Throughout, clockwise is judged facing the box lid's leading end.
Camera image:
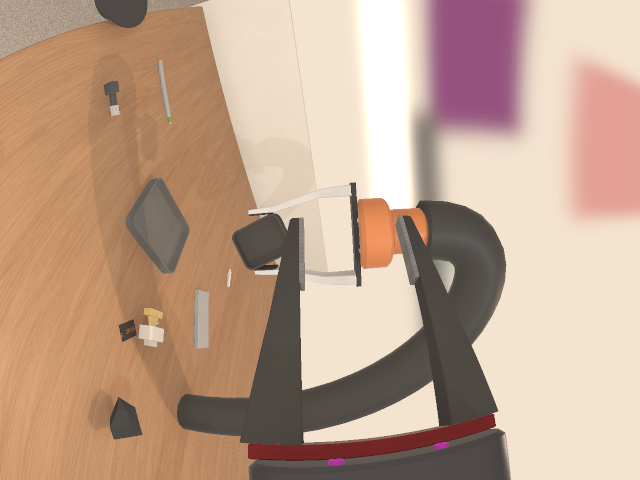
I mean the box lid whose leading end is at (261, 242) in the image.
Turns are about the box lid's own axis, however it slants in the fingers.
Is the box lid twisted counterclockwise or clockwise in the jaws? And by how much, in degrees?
21° counterclockwise
